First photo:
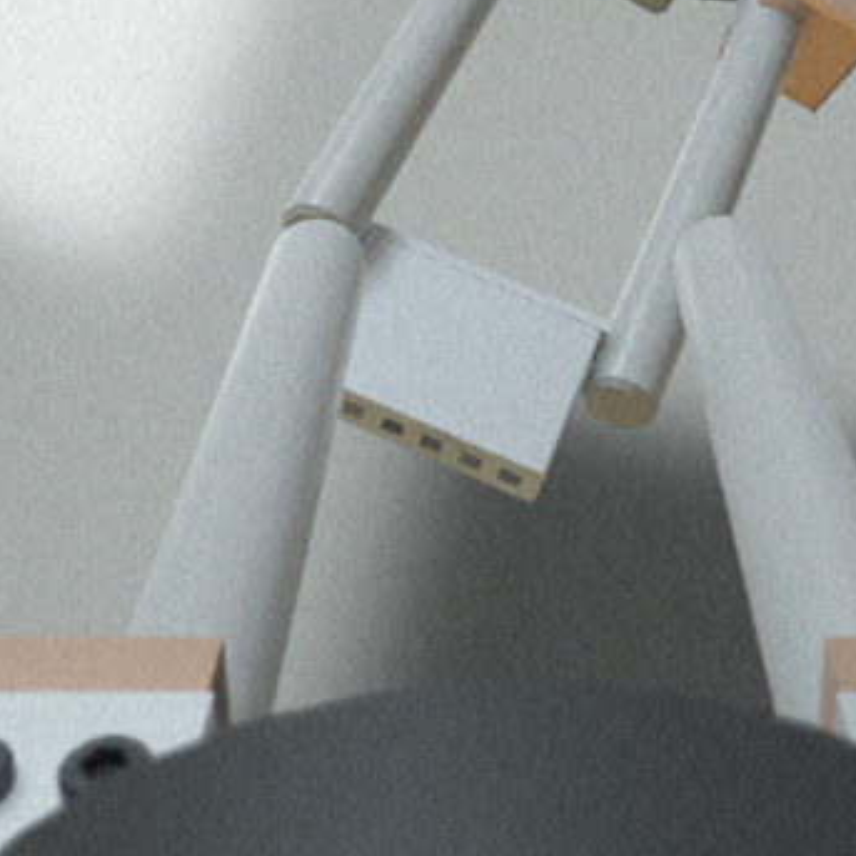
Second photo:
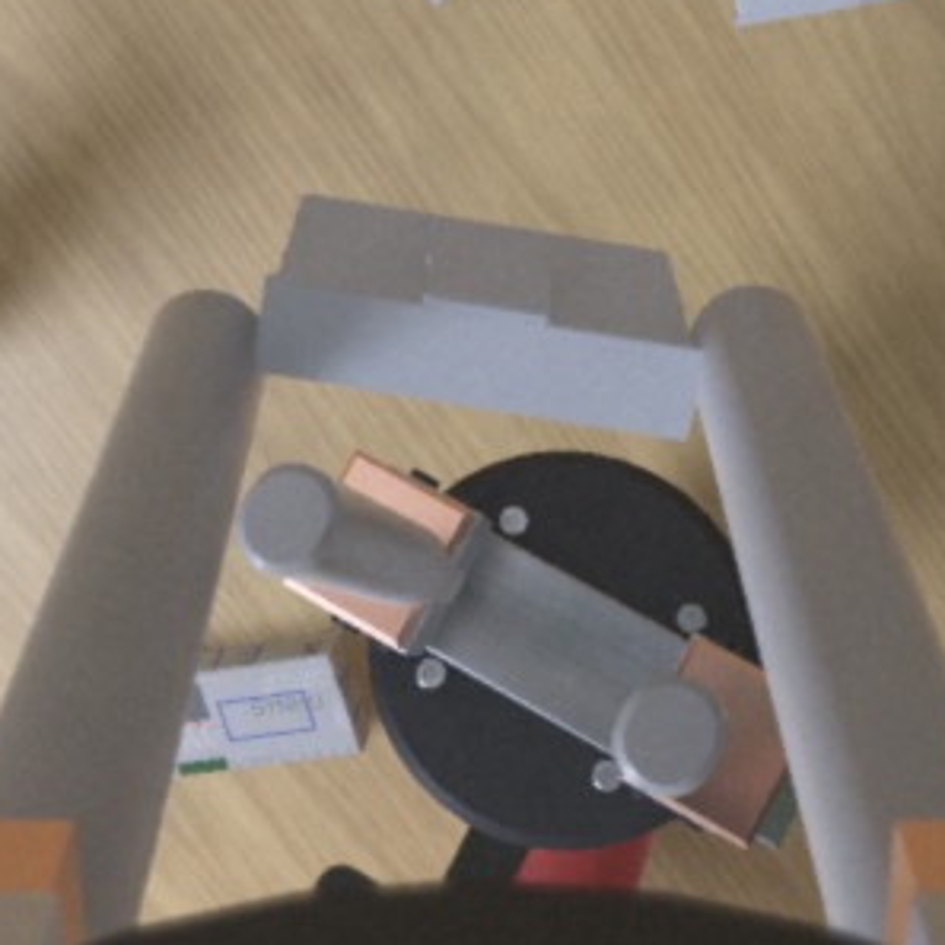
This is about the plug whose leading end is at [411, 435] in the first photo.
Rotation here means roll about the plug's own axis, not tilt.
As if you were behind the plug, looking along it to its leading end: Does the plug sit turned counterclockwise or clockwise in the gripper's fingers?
Clockwise
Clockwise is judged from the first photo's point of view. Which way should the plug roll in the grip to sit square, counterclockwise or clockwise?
Clockwise
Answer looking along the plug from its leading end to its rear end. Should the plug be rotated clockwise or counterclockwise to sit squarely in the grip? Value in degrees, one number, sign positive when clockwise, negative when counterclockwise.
10
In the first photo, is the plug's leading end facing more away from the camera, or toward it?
Toward
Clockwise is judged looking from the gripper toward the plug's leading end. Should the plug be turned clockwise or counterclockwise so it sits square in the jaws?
Counterclockwise
